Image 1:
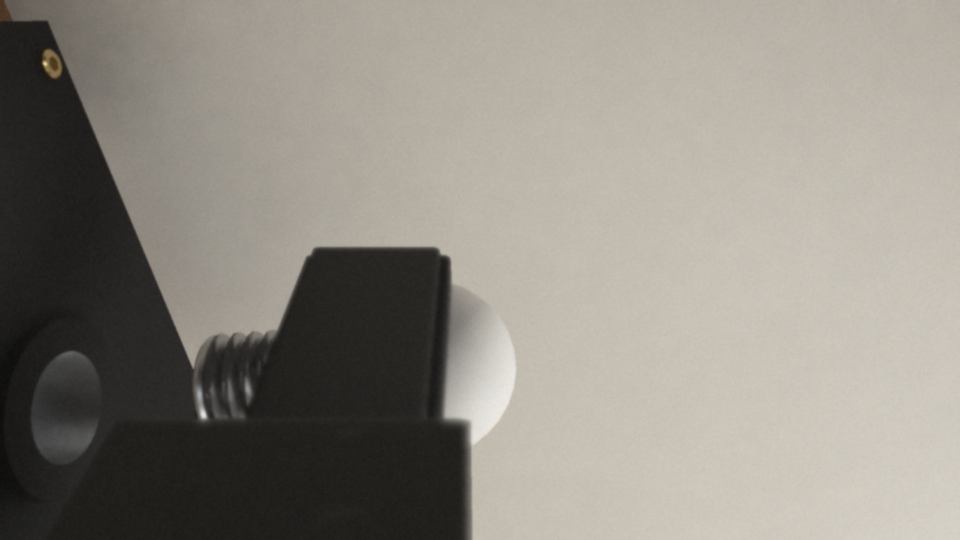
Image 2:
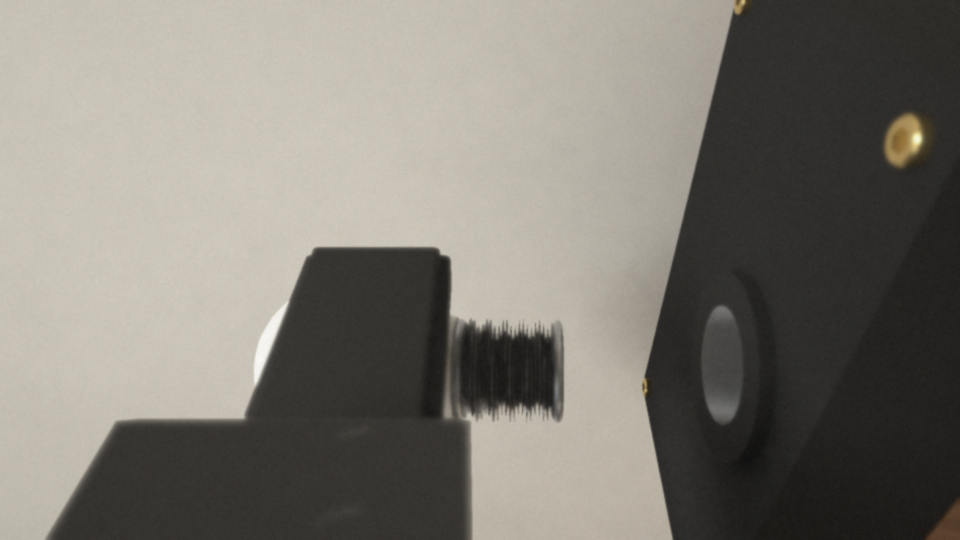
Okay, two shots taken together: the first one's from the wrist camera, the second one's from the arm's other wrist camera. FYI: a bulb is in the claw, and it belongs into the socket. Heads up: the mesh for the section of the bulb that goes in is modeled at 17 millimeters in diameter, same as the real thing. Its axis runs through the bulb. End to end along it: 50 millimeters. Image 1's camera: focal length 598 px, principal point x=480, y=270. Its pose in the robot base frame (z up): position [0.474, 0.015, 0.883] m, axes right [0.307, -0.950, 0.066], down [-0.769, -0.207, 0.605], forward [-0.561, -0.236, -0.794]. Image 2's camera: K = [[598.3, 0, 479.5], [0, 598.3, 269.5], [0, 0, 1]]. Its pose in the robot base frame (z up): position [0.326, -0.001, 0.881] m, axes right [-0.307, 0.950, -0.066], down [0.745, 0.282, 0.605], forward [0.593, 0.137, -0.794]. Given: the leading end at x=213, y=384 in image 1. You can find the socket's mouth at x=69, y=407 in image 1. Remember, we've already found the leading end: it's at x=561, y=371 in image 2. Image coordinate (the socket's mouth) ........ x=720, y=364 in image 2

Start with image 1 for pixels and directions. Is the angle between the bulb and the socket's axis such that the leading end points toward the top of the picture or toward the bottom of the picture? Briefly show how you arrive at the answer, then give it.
Leading end at x=213, y=384
30 mm back along its center line: x=396, y=369
If it were straight, that would be at x=397, y=375
The difference has a component of 6.2 px toward the top of the picture
At about 6.09 px/mm, that's 6.2 / 6.09 = 1.0 mm
Its back end leans asin(1.0 / 30) = 2° that way, so its leading end points toward the bottom of the picture
Answer: Down
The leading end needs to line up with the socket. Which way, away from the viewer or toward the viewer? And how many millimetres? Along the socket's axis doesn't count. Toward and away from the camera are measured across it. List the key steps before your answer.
Image 1: leading end at x=213, y=384, socket at x=69, y=407
Image 2: leading end at x=561, y=371, socket at x=720, y=364
Let g be the gap along the axis, d the offset away from image 1's camera, and s the offset downward in image 1
s ≈ -2.4 mm
In image 1 it looks 19.5 mm out along the axis: 0.85 g + 0.52 d + 0.01 s = 19.5
In image 2 it looks 2.3 mm across the axis (down is positive): -1.0 d + 0.05 s = 2.3
Solving: g = 24.4 mm, d = -2.4 mm
Answer: Away, 2.4 mm
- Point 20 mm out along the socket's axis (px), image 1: x=193, y=400
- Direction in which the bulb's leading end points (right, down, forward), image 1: [-1.00, 0.08, -0.03]
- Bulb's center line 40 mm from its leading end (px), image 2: x=319, y=366
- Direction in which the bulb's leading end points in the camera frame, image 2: [1.00, 0.01, -0.08]
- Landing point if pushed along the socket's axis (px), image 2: x=714, y=378
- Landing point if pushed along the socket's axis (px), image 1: x=61, y=392
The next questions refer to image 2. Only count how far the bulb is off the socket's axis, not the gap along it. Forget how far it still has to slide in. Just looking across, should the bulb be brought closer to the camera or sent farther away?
closer
